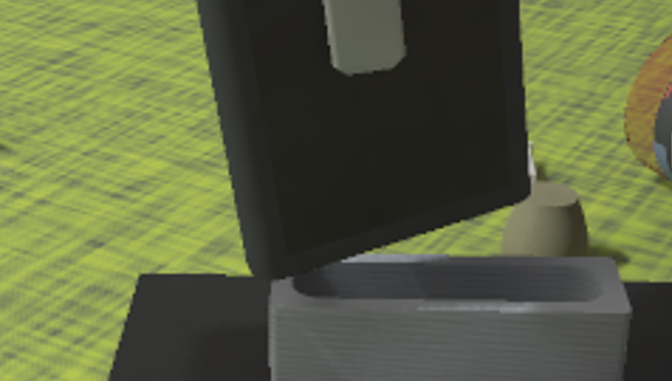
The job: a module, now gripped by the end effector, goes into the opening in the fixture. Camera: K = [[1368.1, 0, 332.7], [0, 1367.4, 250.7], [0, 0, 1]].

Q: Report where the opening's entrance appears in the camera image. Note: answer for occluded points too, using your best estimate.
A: [447, 281]
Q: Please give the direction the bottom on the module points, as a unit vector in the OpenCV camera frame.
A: [0.13, 0.85, 0.52]
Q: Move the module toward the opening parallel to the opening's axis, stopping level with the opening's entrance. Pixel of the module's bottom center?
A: [390, 276]
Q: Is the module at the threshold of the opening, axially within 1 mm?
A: no
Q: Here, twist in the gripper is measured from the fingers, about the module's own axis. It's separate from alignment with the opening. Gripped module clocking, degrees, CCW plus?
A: +17°
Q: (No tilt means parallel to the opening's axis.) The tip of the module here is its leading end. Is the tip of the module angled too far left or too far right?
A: Too far right
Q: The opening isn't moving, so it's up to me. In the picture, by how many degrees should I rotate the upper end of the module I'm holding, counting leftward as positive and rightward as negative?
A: -8°
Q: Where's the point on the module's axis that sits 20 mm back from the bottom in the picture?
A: [380, 140]
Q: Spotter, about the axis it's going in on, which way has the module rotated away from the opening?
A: Counterclockwise
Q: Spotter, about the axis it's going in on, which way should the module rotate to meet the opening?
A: Clockwise
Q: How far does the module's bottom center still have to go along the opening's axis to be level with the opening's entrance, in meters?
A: 0.0113 m
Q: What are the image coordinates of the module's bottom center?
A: [391, 227]
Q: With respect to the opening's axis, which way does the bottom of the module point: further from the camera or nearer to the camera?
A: further
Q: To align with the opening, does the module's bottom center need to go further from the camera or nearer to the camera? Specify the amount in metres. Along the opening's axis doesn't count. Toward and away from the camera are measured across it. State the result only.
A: 0.0010 m nearer
